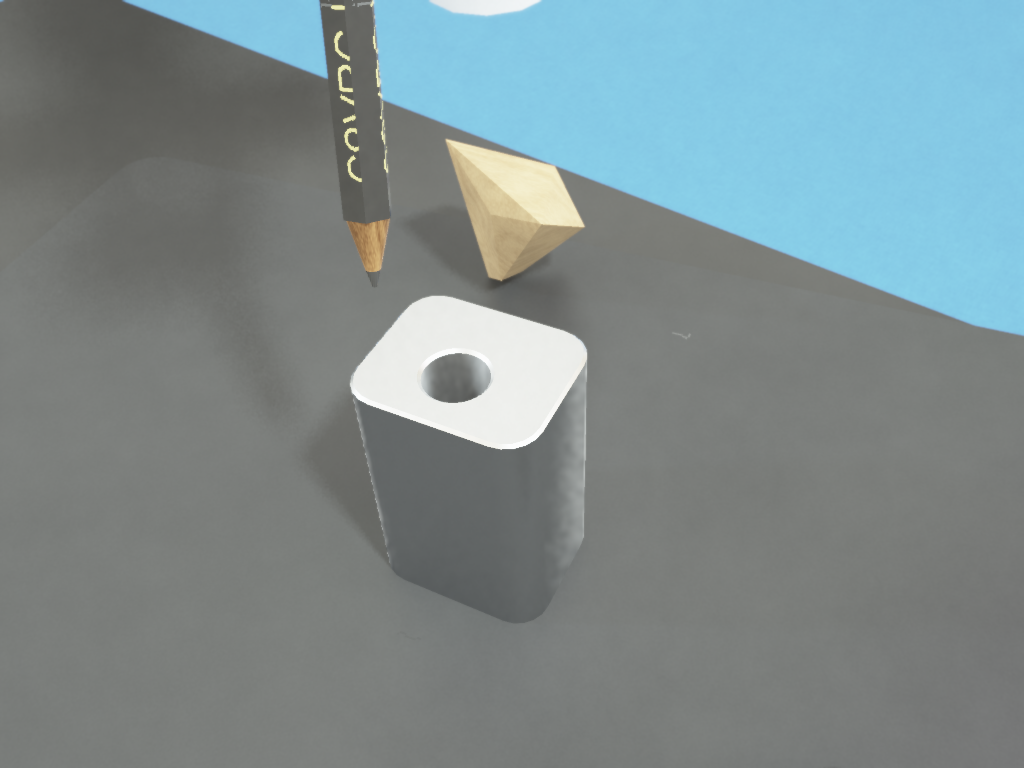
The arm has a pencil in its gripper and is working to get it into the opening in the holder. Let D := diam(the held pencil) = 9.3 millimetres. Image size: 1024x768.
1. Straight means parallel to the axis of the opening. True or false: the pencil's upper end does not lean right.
false
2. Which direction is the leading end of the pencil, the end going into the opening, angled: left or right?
left
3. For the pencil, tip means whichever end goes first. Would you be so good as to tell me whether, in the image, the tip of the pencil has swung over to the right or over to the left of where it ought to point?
It has swung 3° over to the left.
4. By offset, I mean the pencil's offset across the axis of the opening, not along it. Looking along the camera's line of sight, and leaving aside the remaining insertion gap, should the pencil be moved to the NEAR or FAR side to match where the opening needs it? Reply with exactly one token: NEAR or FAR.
FAR
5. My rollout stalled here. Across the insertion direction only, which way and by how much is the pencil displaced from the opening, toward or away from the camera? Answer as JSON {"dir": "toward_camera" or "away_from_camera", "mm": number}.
{"dir": "toward_camera", "mm": 9.7}
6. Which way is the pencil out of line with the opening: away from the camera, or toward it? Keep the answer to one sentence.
It is out of line toward the camera.
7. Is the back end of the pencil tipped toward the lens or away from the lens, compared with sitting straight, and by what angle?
Away from the lens, 17°
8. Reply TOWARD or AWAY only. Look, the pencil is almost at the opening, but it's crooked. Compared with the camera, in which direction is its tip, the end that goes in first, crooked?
TOWARD
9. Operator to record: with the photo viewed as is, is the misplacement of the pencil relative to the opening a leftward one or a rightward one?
Leftward
